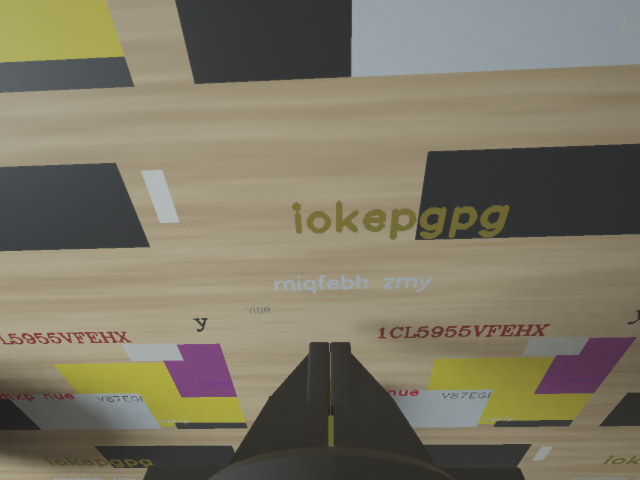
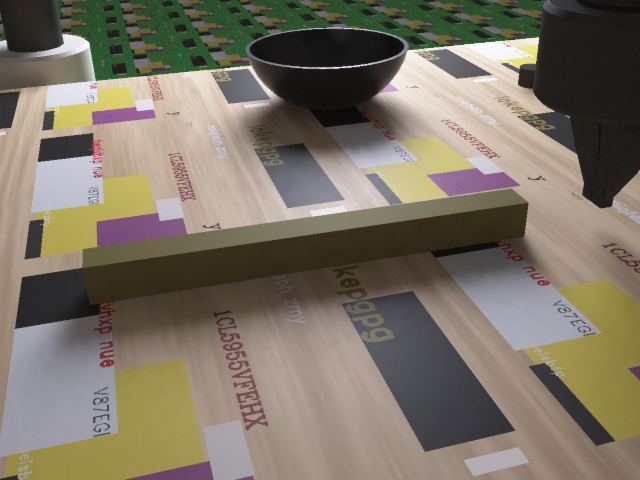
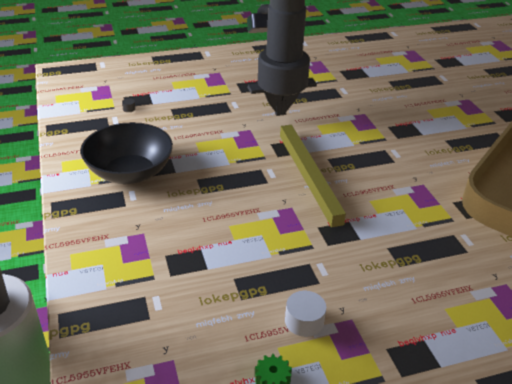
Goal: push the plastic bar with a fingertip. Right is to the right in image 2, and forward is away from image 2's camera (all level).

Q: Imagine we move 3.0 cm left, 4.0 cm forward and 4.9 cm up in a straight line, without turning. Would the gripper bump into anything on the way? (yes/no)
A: no
